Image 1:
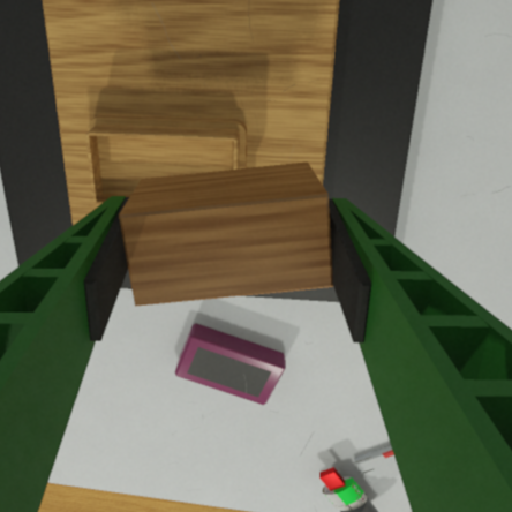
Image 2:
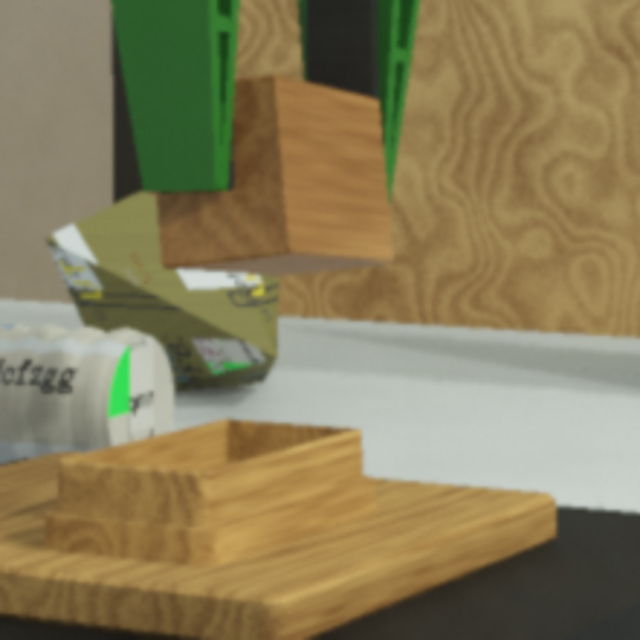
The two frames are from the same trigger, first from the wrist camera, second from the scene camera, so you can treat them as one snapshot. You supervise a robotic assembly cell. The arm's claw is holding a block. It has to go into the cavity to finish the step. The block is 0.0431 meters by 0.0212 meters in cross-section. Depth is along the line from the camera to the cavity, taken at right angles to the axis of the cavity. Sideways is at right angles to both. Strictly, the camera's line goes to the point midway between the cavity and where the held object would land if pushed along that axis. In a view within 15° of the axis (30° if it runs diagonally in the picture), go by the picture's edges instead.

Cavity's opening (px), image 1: (162, 172)
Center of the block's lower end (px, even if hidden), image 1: (228, 208)
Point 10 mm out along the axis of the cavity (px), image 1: (154, 186)
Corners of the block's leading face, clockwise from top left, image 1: (144, 180), (305, 163), (310, 235), (155, 251)
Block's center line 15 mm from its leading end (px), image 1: (228, 230)
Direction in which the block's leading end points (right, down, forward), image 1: [-0.01, -0.25, 0.97]
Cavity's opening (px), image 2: (215, 443)
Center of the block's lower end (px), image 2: (282, 266)
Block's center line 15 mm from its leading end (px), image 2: (274, 171)
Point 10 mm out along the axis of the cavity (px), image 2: (214, 376)
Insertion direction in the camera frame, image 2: [0.01, 1.00, -0.04]
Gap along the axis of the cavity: 24.5 mm
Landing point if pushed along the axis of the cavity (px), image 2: (284, 422)
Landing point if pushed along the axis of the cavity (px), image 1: (236, 171)
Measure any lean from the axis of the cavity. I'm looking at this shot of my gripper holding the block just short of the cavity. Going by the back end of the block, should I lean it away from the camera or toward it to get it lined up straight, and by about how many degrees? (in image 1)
Away from the camera, 9°
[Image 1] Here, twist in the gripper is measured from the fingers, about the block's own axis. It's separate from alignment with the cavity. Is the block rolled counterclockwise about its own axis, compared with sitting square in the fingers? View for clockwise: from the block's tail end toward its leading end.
Yes
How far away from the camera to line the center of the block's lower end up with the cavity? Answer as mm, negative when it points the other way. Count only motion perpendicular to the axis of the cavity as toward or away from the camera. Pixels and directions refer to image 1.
9.5
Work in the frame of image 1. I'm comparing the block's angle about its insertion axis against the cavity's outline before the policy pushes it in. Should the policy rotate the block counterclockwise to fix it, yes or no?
No.
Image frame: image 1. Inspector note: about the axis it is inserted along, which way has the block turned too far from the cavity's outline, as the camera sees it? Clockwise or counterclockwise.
counterclockwise
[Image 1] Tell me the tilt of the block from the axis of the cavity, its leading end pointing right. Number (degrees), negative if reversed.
-2
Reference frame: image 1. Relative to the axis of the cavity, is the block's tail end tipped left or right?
Right
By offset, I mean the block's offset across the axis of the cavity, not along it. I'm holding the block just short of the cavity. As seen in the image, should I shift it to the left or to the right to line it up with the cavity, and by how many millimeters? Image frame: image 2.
To the left, 10.6 mm
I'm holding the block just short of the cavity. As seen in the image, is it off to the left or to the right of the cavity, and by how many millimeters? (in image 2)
To the right, 10.6 mm
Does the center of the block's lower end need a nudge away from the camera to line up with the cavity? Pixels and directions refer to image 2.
No
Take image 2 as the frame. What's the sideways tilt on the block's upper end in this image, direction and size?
Left, 4°
